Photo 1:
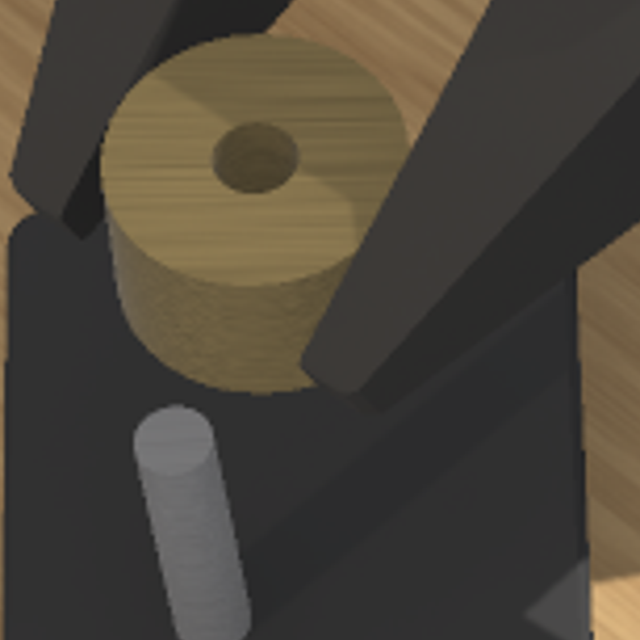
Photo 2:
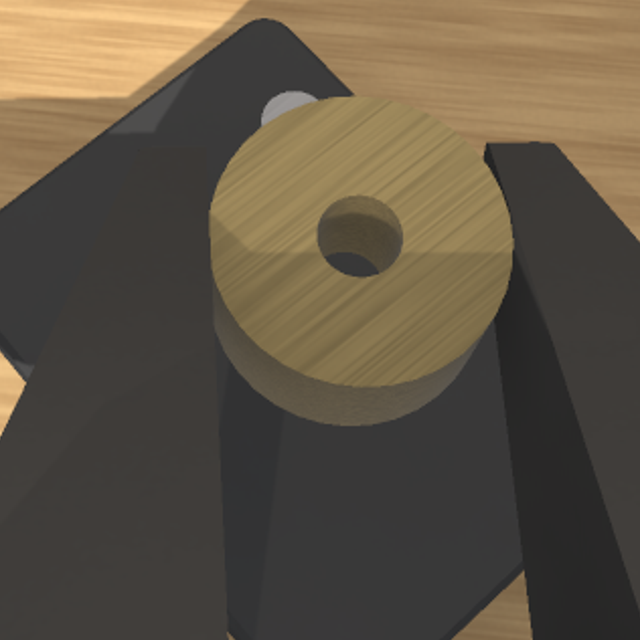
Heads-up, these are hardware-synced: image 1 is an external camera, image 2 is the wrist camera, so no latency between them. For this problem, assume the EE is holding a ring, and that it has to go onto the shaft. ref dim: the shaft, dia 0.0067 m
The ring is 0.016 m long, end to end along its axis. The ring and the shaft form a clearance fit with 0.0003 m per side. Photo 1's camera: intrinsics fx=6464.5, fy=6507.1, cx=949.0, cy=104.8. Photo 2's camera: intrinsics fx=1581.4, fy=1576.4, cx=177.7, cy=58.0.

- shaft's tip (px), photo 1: [173, 440]
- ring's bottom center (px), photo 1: [268, 269]
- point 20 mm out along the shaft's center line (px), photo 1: [144, 309]
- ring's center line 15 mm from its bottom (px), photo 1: [256, 165]
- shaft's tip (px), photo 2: [295, 121]
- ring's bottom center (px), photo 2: [345, 289]
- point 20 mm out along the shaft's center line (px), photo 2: [309, 27]
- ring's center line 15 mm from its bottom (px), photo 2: [358, 239]
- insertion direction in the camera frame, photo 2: [0.00, 0.45, 0.89]
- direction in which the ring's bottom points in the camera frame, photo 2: [0.02, 0.41, 0.91]
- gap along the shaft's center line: 1 mm
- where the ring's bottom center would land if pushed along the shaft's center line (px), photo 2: [344, 291]
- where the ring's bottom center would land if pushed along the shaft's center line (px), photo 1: [268, 273]
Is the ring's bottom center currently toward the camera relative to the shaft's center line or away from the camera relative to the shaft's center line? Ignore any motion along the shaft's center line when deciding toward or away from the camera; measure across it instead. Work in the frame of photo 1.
away
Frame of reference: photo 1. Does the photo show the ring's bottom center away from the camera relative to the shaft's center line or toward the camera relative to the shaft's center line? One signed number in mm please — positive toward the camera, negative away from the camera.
-14
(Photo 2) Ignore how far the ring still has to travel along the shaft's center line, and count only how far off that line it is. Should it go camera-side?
No.
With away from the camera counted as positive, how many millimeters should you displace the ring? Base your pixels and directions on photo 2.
16 mm
